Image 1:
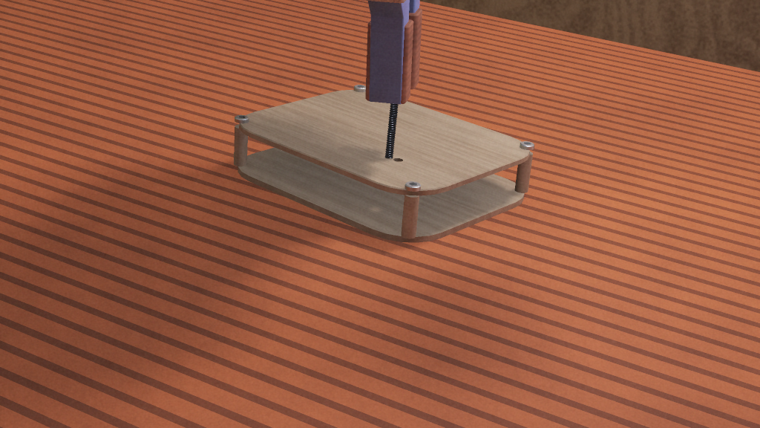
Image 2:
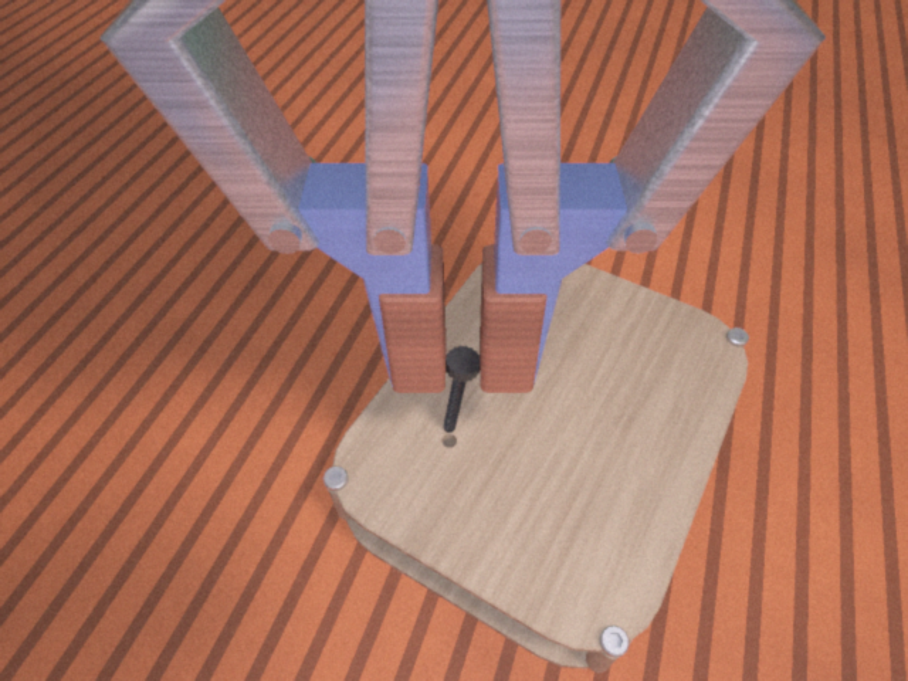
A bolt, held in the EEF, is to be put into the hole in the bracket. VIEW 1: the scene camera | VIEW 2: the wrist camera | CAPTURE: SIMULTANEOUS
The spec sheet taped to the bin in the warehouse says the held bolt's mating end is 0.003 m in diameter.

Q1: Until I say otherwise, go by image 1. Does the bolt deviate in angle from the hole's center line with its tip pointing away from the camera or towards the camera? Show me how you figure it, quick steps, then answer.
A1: If it were straight, the bolt would be seen about 70° from end-on
It's seen about 77° from end-on
Its tail end leans 77 - 70 = 7° away from the camera, so its tip points towards the camera
=> towards
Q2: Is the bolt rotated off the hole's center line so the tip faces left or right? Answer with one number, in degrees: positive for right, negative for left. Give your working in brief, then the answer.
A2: Tip at (388, 157)
10 mm back along its center line: (391, 130)
If it were straight, that would be at (391, 130)
The difference has a component of 0.5 px right
At about 2.88 px/mm, that's 0.5 / 2.88 = 0.2 mm
Its tail end leans asin(0.2 / 10) = 1° that way, so its tip points left
=> -1
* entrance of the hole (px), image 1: (398, 159)
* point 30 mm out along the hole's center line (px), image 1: (405, 77)
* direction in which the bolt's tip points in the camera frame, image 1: [-0.10, 0.96, 0.28]
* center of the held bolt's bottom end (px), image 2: (449, 427)
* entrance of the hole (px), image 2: (449, 441)
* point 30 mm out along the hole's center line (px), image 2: (446, 365)
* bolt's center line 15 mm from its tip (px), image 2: (456, 392)
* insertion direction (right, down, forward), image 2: [0.00, 0.60, 0.80]
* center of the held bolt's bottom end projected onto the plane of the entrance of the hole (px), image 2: (449, 428)
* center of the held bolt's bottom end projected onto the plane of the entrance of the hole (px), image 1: (388, 158)
